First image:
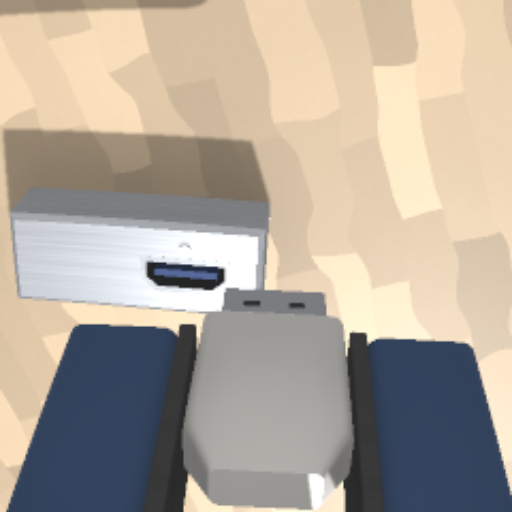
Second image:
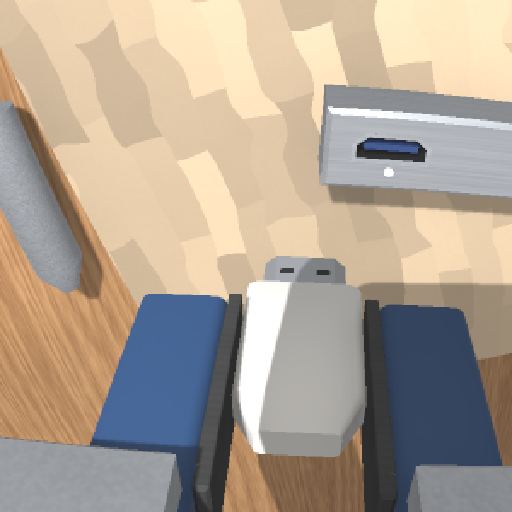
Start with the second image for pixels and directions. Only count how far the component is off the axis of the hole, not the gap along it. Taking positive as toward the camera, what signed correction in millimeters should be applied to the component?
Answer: +6.9 mm
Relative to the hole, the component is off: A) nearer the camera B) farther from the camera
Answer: B
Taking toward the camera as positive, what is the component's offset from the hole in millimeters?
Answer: -6.9 mm
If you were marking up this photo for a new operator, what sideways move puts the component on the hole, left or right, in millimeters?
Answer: Right, 18.9 mm
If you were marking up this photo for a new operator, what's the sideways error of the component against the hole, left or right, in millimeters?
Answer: Left, 18.9 mm
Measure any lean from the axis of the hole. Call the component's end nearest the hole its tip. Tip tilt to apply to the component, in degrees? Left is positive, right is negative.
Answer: +2°
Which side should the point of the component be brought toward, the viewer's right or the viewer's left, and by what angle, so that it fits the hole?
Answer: The viewer's left, 2°
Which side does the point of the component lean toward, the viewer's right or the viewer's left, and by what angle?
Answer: The viewer's right, 2°
